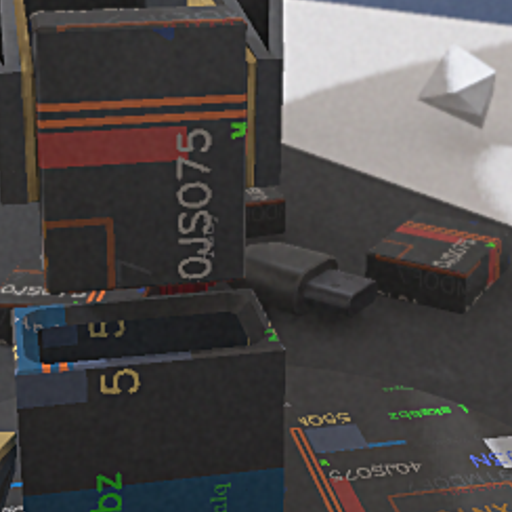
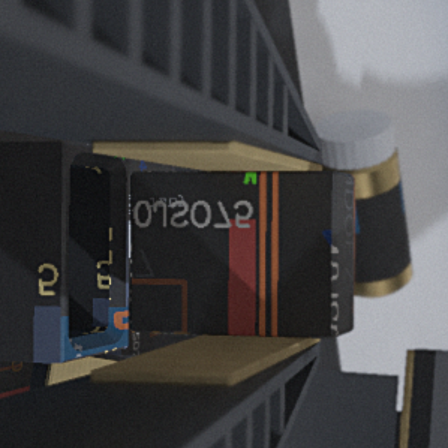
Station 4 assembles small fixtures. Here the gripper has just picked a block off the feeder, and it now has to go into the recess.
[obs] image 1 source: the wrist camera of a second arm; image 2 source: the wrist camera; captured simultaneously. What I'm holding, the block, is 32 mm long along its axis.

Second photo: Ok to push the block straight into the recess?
Yes. It's lined up and straight, so slide it straight in.
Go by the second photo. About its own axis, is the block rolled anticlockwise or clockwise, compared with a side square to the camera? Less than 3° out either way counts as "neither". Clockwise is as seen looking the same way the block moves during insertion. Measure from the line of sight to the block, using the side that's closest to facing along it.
neither
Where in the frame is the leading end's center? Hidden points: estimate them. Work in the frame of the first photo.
(142, 272)
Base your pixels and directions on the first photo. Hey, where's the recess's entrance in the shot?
(142, 326)
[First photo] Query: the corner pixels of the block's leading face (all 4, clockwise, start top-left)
(46, 265), (226, 252), (241, 280), (50, 295)
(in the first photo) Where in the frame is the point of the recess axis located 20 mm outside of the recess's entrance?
(138, 172)
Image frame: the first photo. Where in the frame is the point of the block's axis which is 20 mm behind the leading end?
(138, 114)
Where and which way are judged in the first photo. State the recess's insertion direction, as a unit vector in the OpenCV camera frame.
[0.01, 0.96, 0.29]
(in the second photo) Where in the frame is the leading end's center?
(145, 251)
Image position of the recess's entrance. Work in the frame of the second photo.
(99, 251)
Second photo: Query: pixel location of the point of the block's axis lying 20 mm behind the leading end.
(270, 253)
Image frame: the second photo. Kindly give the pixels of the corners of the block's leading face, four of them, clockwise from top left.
(130, 174), (160, 178), (159, 323), (129, 329)
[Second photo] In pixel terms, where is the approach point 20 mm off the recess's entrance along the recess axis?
(222, 253)
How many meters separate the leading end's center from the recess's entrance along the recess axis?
0.0074 m
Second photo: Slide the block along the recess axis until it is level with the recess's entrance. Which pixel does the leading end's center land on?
(101, 250)
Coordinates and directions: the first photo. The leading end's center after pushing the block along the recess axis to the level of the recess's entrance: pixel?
(143, 328)
